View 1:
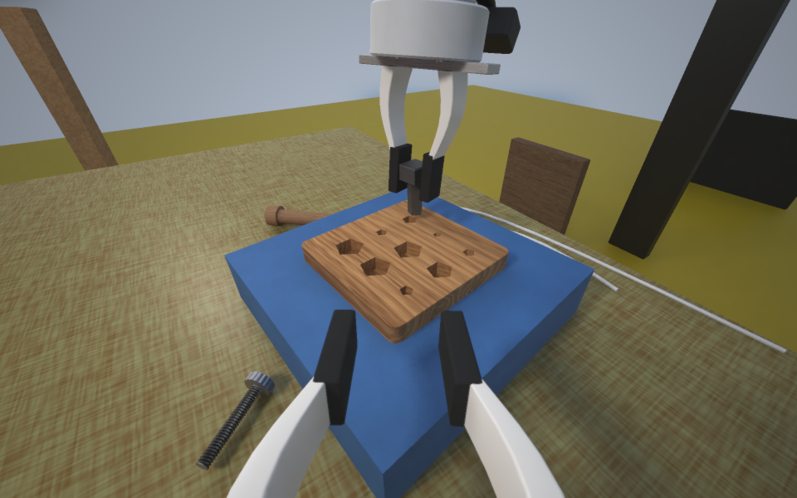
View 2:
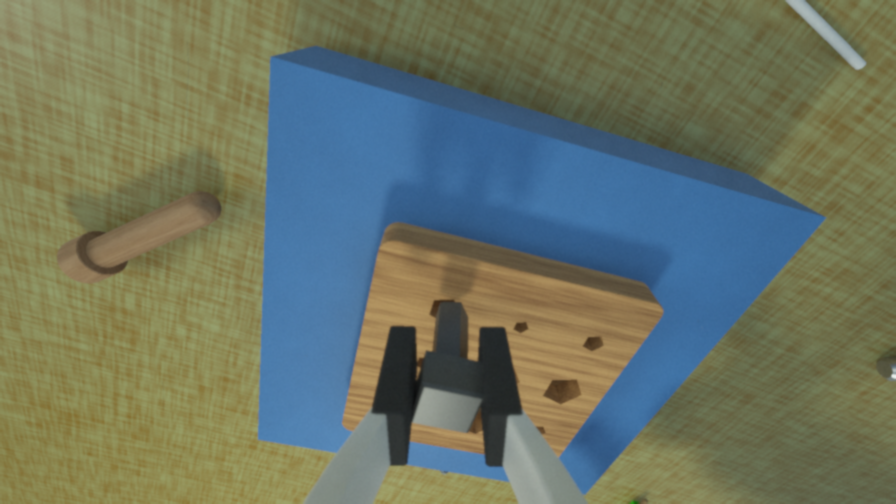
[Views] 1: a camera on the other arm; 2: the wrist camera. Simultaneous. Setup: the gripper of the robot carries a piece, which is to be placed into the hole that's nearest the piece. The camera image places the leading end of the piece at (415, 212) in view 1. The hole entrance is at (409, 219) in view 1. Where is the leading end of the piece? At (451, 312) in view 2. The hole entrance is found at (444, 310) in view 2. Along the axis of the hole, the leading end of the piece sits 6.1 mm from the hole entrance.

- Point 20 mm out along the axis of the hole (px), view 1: (410, 199)
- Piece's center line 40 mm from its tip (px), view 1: (414, 169)
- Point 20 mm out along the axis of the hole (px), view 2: (443, 345)
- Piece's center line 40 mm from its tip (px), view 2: (446, 397)
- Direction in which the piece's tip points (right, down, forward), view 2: [0.04, -0.53, 0.85]
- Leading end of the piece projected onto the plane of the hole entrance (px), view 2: (451, 302)
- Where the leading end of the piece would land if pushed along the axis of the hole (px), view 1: (415, 218)
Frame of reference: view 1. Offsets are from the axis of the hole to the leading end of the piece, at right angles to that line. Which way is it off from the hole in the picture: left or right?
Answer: Right
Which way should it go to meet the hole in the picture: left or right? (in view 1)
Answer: Left
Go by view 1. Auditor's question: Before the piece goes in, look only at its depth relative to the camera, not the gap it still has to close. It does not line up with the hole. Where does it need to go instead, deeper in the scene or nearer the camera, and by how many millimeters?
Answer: Nearer the camera, 2 mm
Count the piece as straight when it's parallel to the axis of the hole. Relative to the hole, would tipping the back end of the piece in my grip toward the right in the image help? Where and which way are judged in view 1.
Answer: Yes
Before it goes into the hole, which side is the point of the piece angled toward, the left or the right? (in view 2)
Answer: It's angled toward the right.
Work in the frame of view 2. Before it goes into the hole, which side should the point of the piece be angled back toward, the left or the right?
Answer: It should be angled back toward the left.
